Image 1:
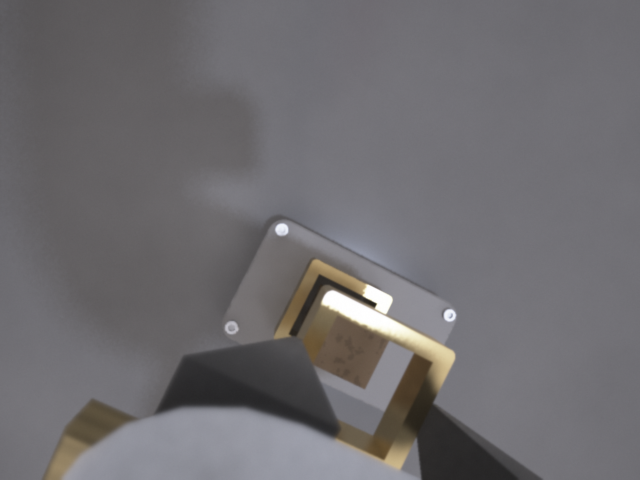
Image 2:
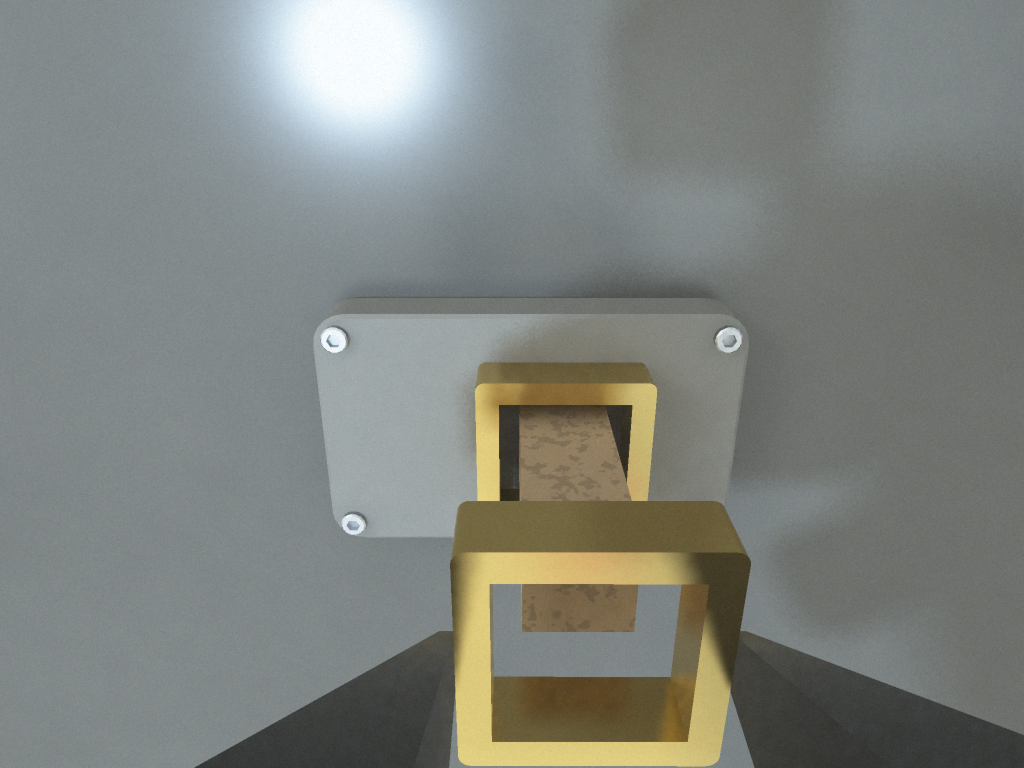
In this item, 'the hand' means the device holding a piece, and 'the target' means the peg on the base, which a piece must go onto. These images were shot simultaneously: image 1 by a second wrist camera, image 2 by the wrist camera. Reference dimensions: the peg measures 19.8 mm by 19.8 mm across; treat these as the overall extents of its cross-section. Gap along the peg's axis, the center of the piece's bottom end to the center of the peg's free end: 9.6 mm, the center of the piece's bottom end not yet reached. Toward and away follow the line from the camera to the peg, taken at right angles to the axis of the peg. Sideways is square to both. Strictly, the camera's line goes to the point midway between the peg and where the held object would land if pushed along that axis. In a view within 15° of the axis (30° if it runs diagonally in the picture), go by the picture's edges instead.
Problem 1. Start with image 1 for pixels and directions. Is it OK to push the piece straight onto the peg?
Yes. It's lined up and straight, so slide it straight on.

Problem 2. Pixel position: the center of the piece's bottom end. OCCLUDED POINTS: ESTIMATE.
(352, 371)

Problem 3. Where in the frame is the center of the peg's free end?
(351, 348)

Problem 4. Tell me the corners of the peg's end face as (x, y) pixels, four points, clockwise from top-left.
(338, 307), (392, 334), (364, 389), (310, 363)

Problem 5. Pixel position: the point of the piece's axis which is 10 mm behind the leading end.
(359, 384)

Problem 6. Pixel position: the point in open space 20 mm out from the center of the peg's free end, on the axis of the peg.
(365, 372)

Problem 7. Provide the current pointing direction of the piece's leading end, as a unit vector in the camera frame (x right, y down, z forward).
[-0.10, -0.02, 1.00]

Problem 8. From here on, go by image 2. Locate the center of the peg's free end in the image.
(580, 586)

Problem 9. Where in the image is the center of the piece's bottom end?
(585, 606)

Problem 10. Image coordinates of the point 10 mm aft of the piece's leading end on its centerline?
(592, 654)

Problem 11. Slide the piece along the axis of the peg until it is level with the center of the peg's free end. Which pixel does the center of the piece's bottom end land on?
(580, 567)

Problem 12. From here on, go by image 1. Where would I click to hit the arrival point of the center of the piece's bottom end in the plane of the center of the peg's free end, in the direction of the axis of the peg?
(346, 360)

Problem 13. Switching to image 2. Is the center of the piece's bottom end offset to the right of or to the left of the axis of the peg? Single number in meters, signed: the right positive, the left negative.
0.000
